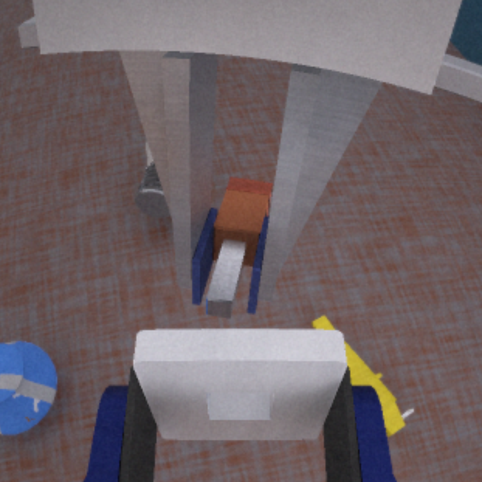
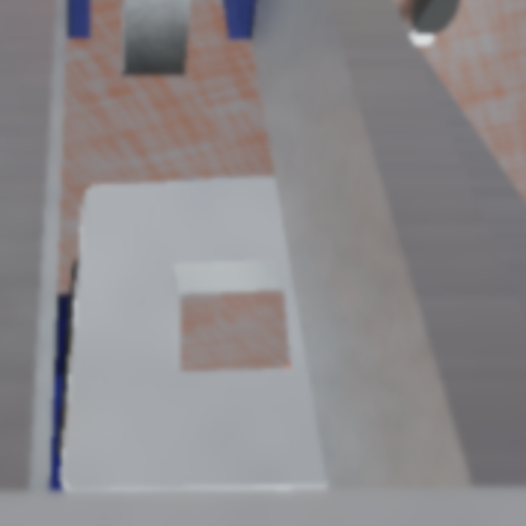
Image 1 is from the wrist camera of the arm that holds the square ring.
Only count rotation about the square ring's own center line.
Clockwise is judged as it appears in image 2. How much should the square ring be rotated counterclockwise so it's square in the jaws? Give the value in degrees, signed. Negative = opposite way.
0
